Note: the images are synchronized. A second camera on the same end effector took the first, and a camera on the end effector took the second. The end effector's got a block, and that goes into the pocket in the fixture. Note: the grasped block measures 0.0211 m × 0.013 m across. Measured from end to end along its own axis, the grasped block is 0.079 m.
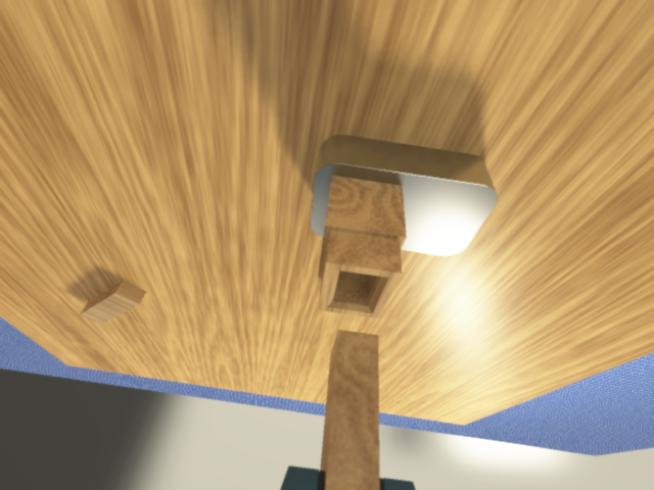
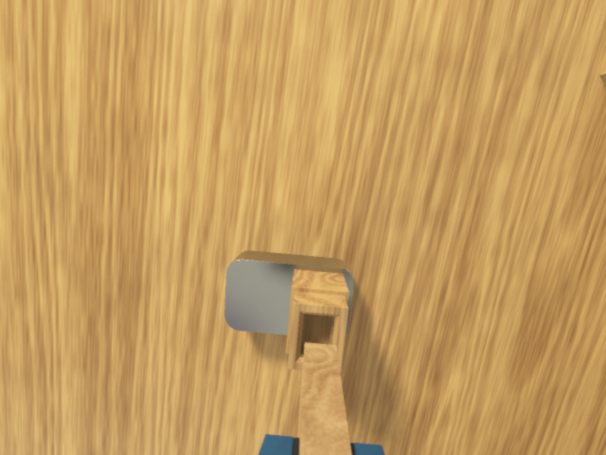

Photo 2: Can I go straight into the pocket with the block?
Yes. It's lined up and straight, so push it straight in.
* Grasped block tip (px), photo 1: [352, 345]
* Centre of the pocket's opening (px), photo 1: [355, 293]
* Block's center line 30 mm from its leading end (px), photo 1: [348, 447]
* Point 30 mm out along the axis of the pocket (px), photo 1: [351, 372]
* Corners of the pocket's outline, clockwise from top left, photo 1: [339, 273], [382, 279], [368, 310], [332, 305]
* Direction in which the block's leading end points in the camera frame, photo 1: [0.09, -0.76, 0.64]
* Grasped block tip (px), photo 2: [318, 366]
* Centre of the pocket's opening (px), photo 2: [317, 339]
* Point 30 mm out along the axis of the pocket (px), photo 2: [318, 381]
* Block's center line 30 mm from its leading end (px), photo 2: [319, 427]
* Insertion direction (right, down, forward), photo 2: [0.02, -0.17, 0.99]
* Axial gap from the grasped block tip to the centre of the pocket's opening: 21 mm
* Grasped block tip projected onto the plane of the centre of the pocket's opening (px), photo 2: [317, 339]
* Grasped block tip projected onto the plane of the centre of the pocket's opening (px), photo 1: [355, 293]
